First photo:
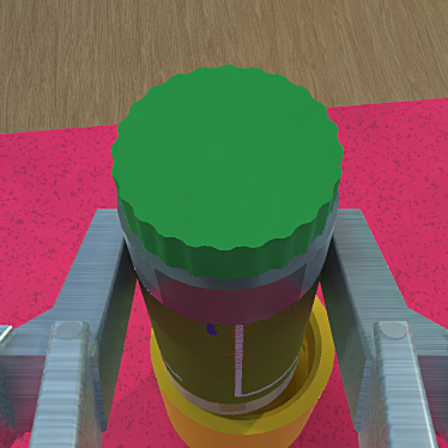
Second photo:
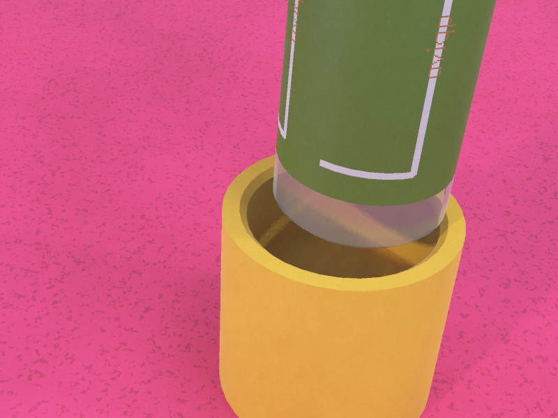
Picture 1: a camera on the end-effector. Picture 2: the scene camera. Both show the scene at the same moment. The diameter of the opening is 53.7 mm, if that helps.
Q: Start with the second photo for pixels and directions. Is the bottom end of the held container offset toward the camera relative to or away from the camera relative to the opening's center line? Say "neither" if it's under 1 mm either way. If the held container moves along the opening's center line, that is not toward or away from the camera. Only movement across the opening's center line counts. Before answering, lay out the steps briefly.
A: The second photo: leading end at [358, 198], opening at [343, 210]
The first photo: leading end at [230, 348], opening at [242, 340]
Let g be the gap along the axis, d the offset away from the second photo's camera, and s the offset to the right in the second photo
s ≈ 3.6 mm
In the second photo it looks 4.0 mm out along the axis: 0.82 g + 0.58 d - 0.01 s = 4.0
In the first photo it looks -3.3 mm out along the axis: 0.34 g - 0.93 d + 0.09 s = -3.3
Solving: g = 1.7 mm, d = 4.5 mm
=> away
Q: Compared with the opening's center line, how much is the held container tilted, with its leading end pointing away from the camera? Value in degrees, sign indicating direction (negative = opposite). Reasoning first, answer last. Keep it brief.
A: Leading end at [358, 198]
50 mm back along its center line: [384, 32]
If it were straight, that would be at [380, 30]
The difference has a component of 1.0 px toward the camera
At about 1.64 px/mm, that's 1.0 / 1.64 = 0.6 mm
Its back end leans asin(0.6 / 50) = 1° that way, so its leading end points away from the camera
=> 1
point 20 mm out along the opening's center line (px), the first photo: [244, 320]
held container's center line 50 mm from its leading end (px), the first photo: [229, 288]
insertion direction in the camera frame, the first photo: [0.00, 0.47, 0.88]
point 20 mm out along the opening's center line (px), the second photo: [351, 149]
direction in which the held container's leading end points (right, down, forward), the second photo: [-0.07, 0.80, 0.59]
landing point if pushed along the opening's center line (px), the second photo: [357, 203]
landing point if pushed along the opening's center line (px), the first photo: [230, 350]
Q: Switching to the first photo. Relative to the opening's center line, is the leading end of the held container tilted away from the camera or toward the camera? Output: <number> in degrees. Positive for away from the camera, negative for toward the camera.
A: -1
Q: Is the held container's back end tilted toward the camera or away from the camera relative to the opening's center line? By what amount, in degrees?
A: away, 1°
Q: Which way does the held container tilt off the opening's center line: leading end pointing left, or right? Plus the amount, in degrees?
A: right, 1°
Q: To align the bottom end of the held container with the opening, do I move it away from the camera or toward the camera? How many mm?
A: away, 4.0 mm
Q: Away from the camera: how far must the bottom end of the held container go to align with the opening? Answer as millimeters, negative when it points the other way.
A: 4.0
